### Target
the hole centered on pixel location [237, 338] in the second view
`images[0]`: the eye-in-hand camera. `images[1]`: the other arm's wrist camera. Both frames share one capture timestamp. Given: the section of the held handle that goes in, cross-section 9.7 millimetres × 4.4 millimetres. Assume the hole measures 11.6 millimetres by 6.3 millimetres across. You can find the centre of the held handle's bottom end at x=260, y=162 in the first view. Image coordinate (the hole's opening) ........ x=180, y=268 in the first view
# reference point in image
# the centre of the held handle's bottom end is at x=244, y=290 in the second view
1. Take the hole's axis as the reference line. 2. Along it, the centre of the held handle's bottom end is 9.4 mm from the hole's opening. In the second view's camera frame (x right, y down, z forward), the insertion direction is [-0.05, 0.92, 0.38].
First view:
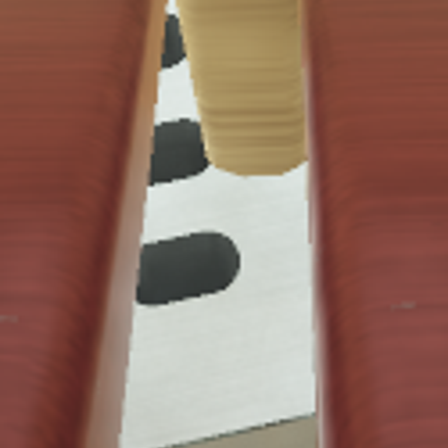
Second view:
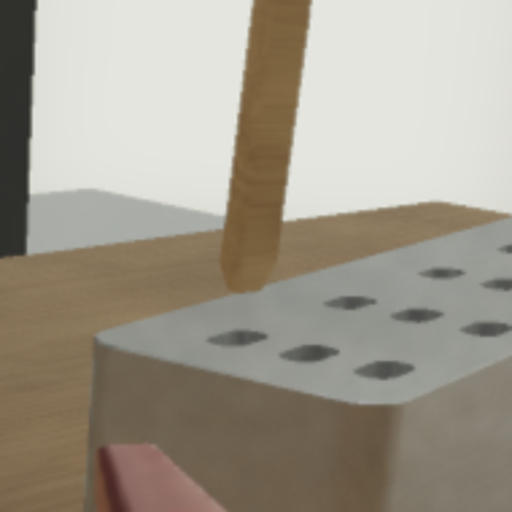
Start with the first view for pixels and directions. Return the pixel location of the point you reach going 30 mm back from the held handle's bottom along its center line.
x=244, y=27

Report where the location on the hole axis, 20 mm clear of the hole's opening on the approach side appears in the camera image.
x=168, y=204

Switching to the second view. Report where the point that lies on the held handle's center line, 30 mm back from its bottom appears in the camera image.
x=274, y=64

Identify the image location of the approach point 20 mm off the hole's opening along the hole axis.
x=250, y=200

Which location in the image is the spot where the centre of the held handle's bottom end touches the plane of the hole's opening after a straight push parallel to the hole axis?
x=238, y=356

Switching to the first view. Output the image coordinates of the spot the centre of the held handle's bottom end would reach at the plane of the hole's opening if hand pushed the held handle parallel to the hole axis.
x=261, y=194

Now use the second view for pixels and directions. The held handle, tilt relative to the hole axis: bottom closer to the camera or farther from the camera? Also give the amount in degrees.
Closer, 1°

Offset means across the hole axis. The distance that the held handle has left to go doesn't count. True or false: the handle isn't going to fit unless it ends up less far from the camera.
False

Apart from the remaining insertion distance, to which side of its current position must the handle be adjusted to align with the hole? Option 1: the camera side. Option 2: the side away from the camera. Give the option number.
2

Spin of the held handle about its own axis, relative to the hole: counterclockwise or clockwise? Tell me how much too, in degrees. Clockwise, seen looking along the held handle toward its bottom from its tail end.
Clockwise, 11°
